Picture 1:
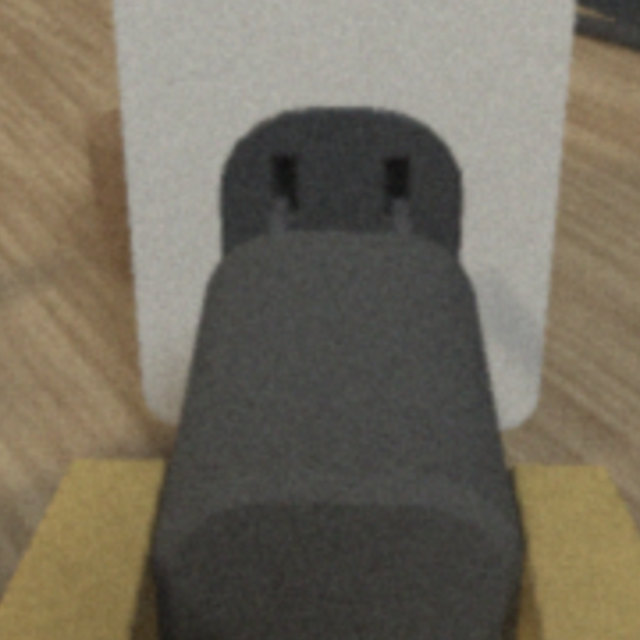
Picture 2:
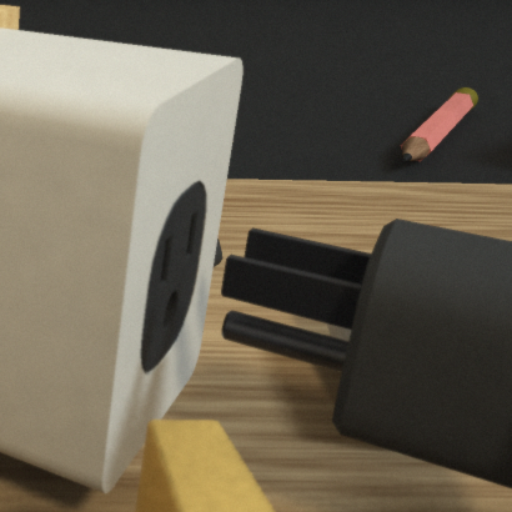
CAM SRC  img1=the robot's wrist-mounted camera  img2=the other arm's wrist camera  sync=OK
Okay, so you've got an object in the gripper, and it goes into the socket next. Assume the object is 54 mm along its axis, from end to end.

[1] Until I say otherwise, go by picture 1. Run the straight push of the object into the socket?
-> Yes. It's lined up and straight, so push it straight in.
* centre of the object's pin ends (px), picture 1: (340, 264)
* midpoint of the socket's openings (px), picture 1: (340, 228)
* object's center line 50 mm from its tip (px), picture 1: (337, 607)
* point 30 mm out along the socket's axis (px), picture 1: (339, 379)
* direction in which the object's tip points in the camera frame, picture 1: [0.02, -0.44, 0.90]
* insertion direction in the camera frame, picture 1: [0.02, -0.44, 0.90]
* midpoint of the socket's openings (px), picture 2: (175, 277)
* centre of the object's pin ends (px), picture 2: (230, 290)
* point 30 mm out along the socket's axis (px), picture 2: (380, 330)
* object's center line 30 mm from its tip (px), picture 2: (449, 346)
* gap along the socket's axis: 0.9 cm
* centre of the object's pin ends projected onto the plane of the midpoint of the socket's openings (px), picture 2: (175, 276)
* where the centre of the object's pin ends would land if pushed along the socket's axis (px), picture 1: (340, 226)
